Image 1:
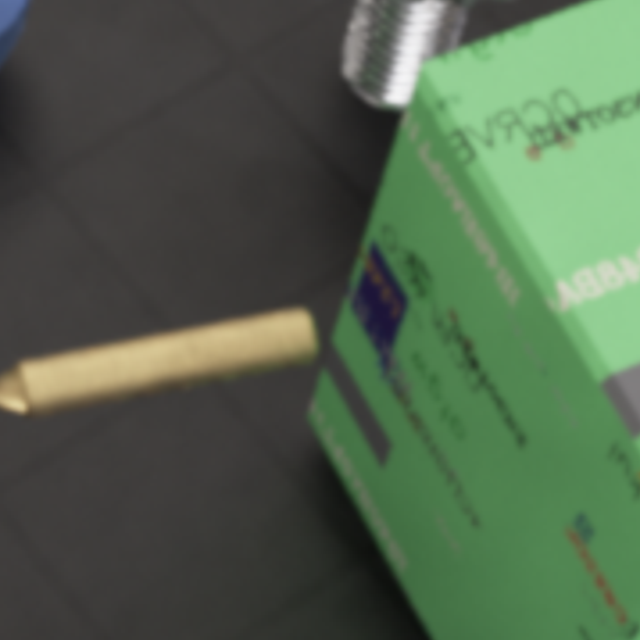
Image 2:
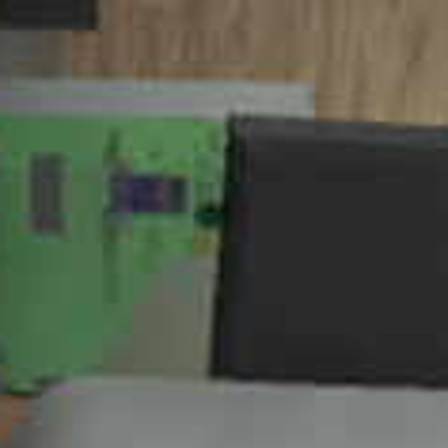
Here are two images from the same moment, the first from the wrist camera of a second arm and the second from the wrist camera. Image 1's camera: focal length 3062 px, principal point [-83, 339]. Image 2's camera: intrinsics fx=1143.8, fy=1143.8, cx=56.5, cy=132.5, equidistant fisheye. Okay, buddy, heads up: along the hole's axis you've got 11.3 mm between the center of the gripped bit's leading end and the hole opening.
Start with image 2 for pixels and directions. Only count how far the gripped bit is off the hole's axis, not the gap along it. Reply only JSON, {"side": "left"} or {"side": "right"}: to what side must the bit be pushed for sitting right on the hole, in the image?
{"side": "right"}
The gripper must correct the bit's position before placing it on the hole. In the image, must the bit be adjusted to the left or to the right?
To the right
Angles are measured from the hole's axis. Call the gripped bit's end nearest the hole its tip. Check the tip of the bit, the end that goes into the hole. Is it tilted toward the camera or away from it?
Away from it
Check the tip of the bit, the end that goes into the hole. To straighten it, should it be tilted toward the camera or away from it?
Toward the camera
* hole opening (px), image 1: [419, 279]
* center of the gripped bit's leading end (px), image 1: [310, 333]
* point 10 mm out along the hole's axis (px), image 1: [321, 316]
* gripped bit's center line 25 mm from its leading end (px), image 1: [41, 386]
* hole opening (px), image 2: [209, 216]
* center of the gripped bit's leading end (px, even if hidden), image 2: [203, 247]
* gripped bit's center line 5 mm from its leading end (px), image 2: [204, 254]
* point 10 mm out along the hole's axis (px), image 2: [210, 240]
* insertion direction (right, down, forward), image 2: [0.09, -0.34, 0.94]
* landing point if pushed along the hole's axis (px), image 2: [202, 219]
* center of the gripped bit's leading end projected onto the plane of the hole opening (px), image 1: [420, 291]
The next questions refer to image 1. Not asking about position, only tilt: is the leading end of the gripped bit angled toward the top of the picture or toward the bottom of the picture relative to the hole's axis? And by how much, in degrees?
down, 10°
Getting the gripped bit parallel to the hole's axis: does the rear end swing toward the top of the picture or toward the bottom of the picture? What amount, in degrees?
down, 10°
